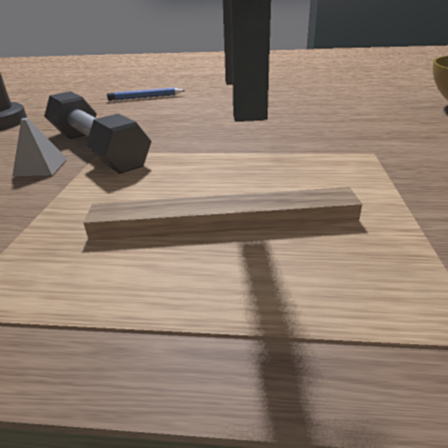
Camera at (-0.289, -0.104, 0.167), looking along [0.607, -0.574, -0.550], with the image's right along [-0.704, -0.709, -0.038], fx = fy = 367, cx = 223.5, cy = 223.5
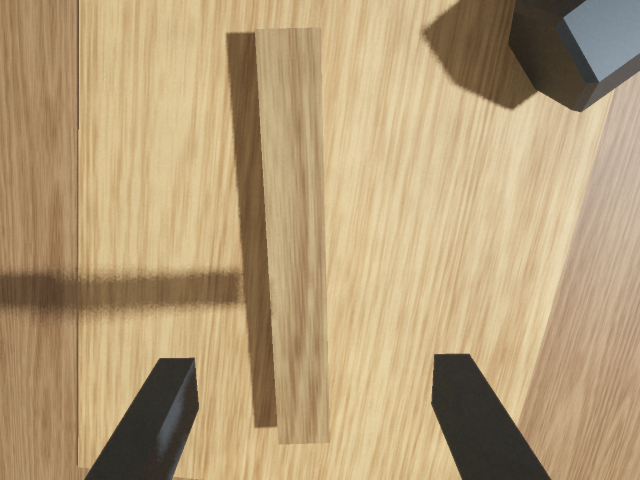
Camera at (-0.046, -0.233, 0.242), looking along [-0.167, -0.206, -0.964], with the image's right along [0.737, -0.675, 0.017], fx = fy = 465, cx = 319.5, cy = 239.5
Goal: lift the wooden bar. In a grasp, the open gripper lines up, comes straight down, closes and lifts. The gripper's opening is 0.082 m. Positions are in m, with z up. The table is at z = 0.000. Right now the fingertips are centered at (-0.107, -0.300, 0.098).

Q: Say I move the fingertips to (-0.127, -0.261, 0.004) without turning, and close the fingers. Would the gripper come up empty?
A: Yes

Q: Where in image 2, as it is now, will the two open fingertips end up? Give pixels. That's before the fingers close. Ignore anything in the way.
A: (159, 259) and (313, 257)

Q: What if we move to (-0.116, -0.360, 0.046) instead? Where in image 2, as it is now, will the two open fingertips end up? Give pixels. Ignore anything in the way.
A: (298, 413) and (466, 410)

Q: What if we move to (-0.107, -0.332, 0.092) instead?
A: (262, 426) and (479, 422)

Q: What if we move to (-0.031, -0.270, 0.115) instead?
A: (292, 176) and (590, 173)
